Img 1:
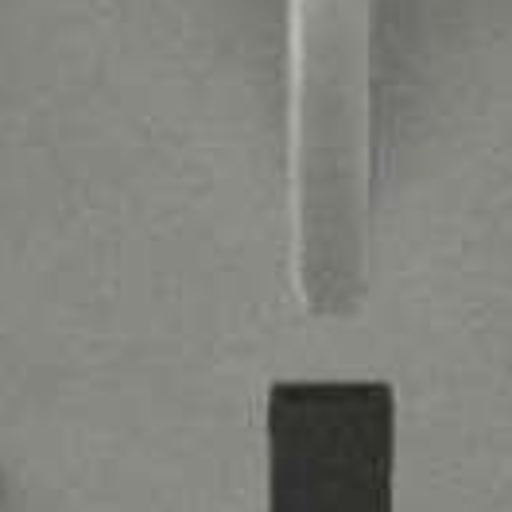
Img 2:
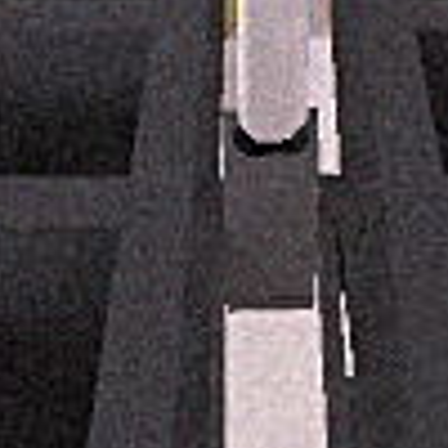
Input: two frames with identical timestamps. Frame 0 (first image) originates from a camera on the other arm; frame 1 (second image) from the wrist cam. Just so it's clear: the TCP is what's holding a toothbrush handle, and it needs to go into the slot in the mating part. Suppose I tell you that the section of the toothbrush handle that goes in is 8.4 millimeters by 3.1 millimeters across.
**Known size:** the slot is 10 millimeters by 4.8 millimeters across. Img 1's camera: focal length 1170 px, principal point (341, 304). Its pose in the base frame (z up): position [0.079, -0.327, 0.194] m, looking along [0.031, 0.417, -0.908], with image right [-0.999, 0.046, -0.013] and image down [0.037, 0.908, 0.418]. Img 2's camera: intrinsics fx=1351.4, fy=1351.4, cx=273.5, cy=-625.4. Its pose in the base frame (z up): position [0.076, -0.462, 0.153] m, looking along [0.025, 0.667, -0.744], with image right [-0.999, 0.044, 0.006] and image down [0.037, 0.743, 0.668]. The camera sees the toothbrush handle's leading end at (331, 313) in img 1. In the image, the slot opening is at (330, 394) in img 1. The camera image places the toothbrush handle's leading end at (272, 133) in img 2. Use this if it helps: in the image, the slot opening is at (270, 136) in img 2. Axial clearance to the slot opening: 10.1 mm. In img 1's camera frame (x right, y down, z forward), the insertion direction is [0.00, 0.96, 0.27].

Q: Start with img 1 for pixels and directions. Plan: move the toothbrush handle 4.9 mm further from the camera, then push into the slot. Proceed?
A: No. Turn the toothbrush handle 3° clockwise, as seen from its rear end. Then make that move, and guide it straight in.
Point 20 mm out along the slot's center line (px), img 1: (331, 205)
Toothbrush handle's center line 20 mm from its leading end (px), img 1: (332, 107)
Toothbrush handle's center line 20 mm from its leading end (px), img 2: (273, 41)
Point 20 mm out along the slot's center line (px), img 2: (271, 50)
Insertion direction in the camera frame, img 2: [0.00, 0.84, 0.54]
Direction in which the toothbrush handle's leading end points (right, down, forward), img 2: [0.00, 0.84, 0.54]
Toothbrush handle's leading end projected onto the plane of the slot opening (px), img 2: (272, 175)
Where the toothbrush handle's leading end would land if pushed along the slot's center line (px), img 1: (331, 411)
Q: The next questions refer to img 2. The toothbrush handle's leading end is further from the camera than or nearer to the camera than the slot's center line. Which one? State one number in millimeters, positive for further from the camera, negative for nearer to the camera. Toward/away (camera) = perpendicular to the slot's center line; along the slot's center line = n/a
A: -4.9
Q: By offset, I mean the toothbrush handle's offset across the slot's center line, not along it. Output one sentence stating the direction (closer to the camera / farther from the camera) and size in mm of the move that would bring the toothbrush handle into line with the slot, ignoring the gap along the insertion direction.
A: Move it 4.9 mm farther from the camera.
